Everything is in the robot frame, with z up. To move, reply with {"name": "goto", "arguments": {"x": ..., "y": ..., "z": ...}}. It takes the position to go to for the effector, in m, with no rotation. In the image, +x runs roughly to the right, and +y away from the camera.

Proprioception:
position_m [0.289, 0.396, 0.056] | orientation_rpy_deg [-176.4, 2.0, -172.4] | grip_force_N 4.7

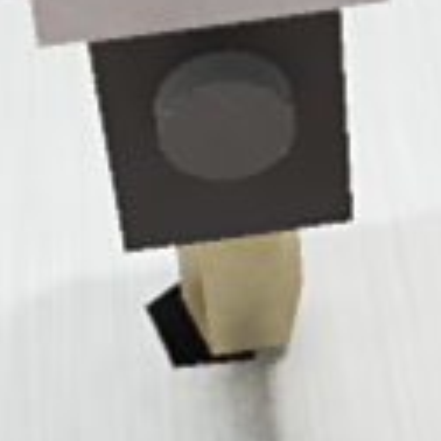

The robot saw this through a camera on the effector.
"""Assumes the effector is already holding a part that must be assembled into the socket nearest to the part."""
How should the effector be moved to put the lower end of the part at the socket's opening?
{"name": "goto", "arguments": {"x": 0.287, "y": 0.396, "z": 0.056}}
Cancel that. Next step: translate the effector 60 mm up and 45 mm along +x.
{"name": "goto", "arguments": {"x": 0.334, "y": 0.396, "z": 0.116}}
